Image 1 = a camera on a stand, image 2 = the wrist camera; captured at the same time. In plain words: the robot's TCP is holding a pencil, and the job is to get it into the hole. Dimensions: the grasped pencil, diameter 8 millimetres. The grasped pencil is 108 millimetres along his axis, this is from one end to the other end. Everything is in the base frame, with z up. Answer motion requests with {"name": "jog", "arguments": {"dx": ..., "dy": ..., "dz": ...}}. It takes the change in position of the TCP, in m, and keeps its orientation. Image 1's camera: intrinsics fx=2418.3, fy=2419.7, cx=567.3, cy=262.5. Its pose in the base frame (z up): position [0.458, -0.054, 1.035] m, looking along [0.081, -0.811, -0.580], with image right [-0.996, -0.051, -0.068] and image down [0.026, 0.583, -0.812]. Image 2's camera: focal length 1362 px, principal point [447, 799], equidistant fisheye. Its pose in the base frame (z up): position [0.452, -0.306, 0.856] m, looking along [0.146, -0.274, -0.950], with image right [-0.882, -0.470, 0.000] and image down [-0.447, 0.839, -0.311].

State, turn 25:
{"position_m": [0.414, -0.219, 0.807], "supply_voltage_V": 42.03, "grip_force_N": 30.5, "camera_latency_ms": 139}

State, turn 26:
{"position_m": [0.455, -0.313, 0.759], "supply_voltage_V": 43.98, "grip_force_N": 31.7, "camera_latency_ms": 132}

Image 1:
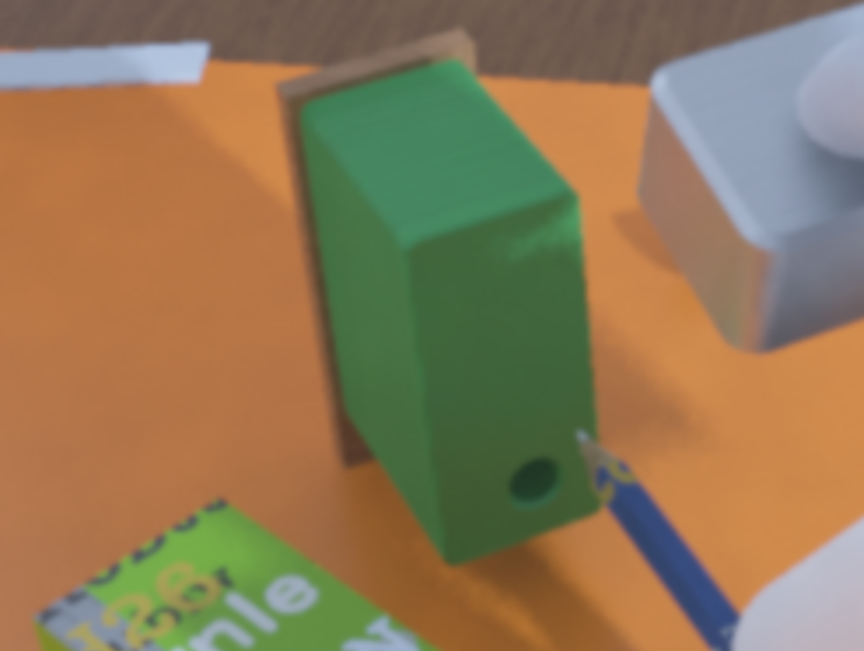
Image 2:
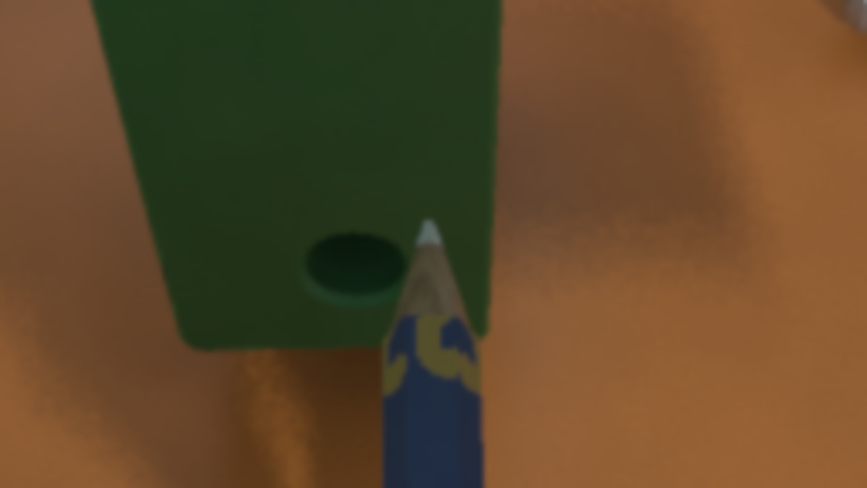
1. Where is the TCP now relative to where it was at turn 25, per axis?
[0.041, -0.094, -0.048]
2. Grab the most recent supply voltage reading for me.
43.98 V
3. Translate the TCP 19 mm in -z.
{"name": "jog", "arguments": {"dx": 0.000, "dy": 0.000, "dz": -0.019}}
